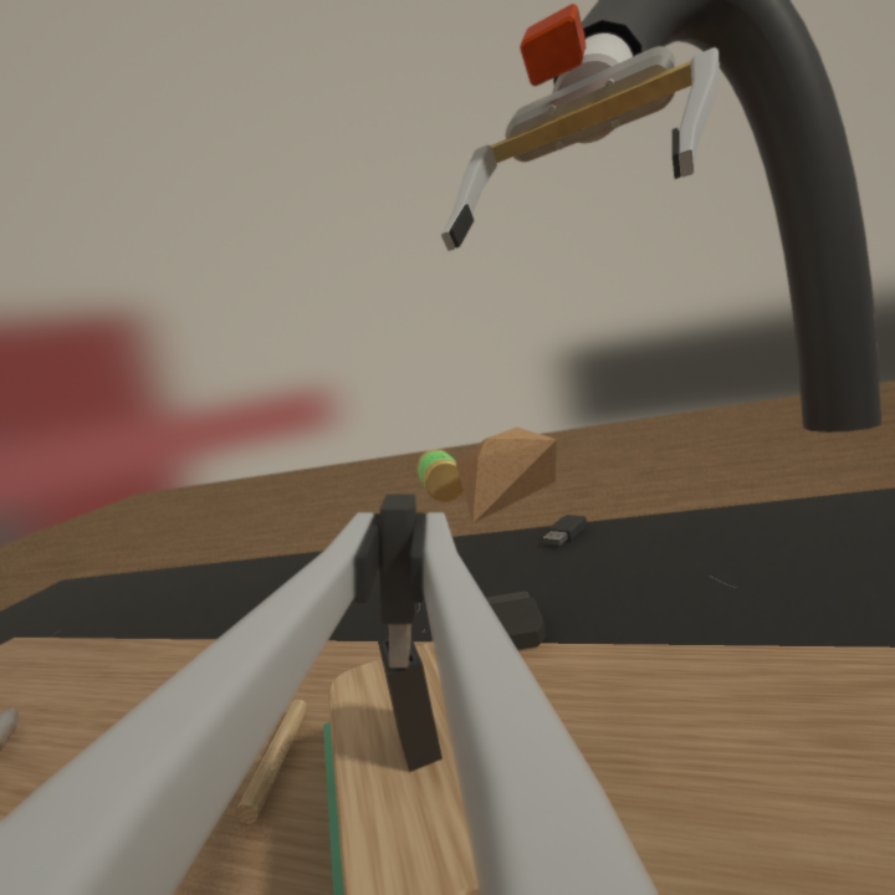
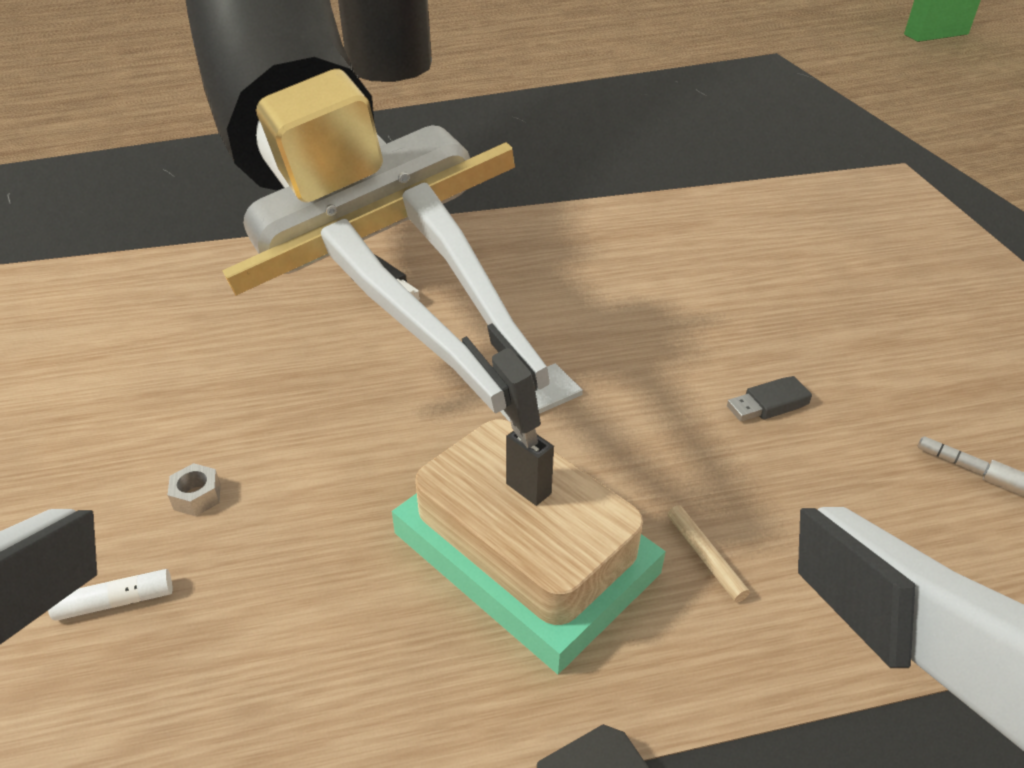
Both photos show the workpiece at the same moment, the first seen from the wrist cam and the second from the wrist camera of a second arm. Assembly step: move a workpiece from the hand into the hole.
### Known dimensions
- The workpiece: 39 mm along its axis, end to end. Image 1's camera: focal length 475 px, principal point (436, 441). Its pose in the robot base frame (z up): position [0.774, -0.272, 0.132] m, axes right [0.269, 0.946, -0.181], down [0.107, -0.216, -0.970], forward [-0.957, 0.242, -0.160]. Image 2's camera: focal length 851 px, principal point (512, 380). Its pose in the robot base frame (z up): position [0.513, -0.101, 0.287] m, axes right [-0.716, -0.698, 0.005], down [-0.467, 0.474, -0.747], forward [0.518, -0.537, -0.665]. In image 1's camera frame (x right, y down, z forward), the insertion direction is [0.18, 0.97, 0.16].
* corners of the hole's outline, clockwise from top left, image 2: (512, 435), (522, 428), (547, 445), (537, 453)
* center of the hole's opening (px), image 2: (530, 440)
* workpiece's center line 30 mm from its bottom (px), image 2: (514, 383)
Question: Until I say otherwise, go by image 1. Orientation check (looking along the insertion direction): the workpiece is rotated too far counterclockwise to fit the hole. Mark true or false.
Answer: False
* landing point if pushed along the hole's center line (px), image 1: (401, 656)
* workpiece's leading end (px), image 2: (524, 435)
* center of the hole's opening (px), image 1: (398, 651)
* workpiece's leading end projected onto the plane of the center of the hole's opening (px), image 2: (524, 437)
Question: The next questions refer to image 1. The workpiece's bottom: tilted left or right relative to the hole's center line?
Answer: left
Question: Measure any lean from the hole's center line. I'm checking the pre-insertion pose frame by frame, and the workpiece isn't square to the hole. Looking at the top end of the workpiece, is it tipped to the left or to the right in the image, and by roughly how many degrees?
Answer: To the right, about 11°
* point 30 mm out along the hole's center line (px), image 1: (375, 541)
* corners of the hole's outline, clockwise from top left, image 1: (385, 641), (403, 635), (414, 661), (393, 668)
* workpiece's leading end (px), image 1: (400, 654)
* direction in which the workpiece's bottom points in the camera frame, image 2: [0.13, 0.65, 0.75]
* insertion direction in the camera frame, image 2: [-0.01, 0.75, 0.67]
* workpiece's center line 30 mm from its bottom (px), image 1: (399, 538)
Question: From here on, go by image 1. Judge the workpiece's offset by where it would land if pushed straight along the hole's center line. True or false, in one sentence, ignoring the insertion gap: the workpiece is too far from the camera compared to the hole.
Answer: False, it is not too far from the camera.
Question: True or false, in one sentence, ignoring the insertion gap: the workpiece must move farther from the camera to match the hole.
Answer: True, it must move farther from the camera.
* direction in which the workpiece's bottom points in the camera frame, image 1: [0.00, 0.99, 0.12]
